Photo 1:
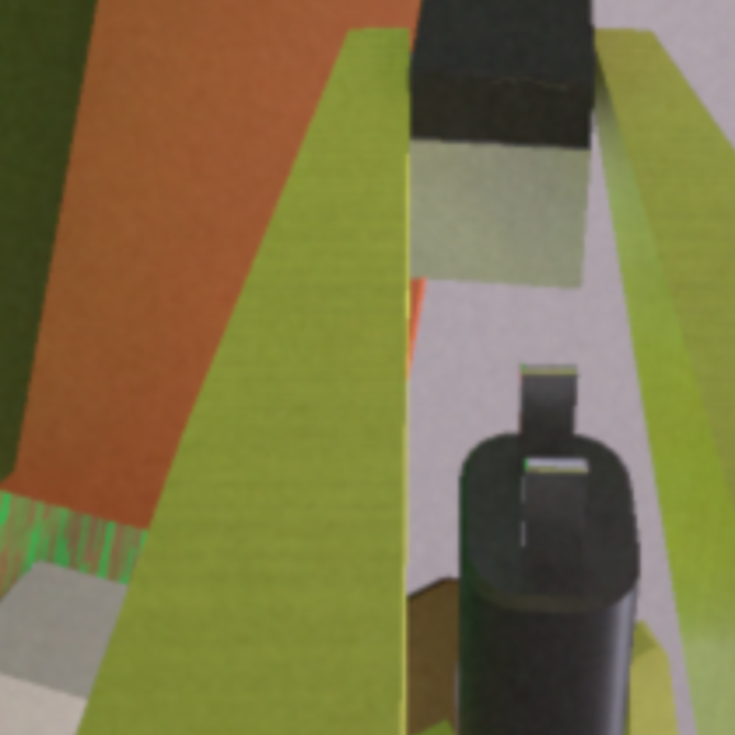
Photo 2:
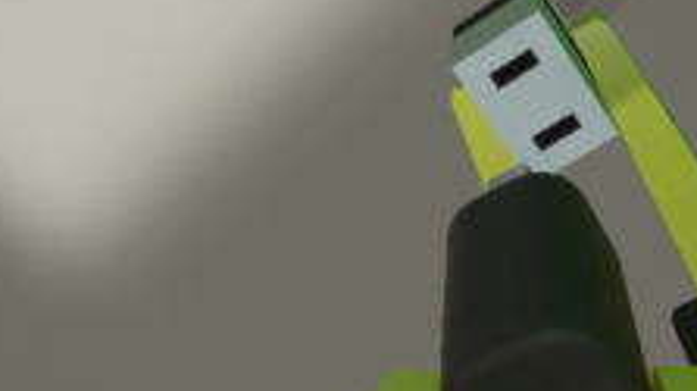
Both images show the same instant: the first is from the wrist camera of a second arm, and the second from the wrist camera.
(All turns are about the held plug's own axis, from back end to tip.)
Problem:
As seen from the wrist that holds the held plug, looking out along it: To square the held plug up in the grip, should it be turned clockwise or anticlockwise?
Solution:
clockwise

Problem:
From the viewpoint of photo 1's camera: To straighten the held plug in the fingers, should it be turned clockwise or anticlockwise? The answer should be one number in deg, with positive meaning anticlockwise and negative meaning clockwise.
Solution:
+28.8
